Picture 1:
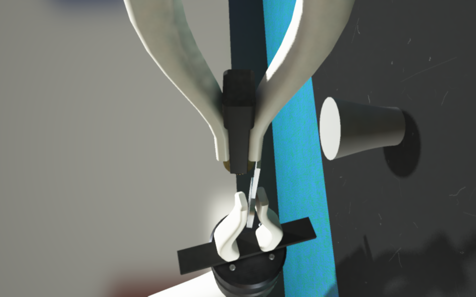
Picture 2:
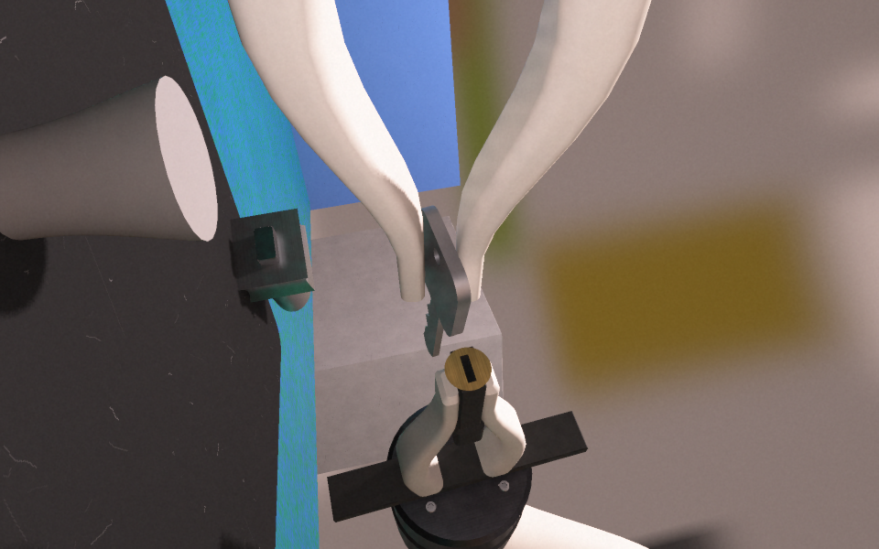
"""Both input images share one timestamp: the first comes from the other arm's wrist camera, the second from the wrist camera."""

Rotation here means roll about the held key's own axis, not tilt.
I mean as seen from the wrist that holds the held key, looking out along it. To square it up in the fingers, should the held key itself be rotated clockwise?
Yes
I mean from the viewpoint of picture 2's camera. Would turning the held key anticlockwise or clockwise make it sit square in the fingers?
Clockwise
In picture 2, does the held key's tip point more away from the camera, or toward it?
Away
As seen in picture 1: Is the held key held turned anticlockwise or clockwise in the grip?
Clockwise
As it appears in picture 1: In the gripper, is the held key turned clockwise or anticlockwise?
Clockwise
